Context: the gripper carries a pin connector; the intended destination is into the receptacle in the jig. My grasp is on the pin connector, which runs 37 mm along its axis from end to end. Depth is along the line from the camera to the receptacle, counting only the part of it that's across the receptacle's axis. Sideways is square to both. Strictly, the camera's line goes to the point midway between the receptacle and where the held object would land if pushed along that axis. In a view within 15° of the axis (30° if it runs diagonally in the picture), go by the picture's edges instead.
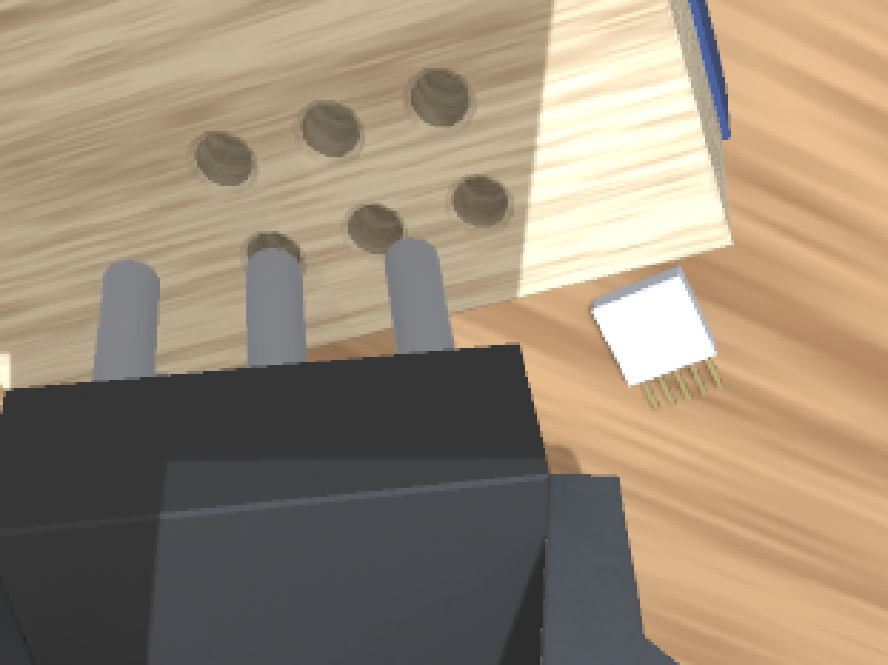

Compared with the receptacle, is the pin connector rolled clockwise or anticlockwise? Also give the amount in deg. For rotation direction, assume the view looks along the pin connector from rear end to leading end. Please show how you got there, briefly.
Across its leading end, its midline runs from [126, 341] to [433, 314]
Matched to the receptacle, that would run from [143, 377] to [423, 276]
So it's rolled about 18° clockwise
Answer: 18° clockwise
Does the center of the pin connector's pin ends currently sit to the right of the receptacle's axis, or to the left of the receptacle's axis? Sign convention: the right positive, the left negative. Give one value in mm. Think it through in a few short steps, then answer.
Leading end at [282, 327], receptacle at [352, 185]
Gap along the axis ≈ 27.3 mm
Pushed straight in, it lands at [329, 177]
Its miss has a component of 23.9 px to the left
Scale that way ≈ 9.86 px/mm
Offset = 23.9 / 9.86 = 2.4 mm
Answer: -2.4
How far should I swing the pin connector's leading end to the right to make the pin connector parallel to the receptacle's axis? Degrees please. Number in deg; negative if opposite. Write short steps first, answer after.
Leading end at [282, 327]
30 mm back along its center line: [293, 564]
If it were straight, that would be at [209, 558]
The difference has a component of 82.0 px to the right
At about 13.68 px/mm, that's 82.0 / 13.68 = 6.0 mm
Its rear end leans asin(6.0 / 30) = 12° that way, so its leading end points to the left
Answer: +12
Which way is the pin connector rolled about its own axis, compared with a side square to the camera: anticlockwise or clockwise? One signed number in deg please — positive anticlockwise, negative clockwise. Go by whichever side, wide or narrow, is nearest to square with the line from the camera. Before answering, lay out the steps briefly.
Across its leading end, its midline runs from [126, 341] to [433, 314]
Square to the camera, that would run from [124, 329] to [433, 325]
So it's rolled about 5° anticlockwise
Answer: +5
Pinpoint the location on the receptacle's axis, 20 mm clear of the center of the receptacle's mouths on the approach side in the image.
[321, 290]
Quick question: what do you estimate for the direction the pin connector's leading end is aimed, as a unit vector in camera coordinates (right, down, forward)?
[-0.17, -0.70, 0.69]
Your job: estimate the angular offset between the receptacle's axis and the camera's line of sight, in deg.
31
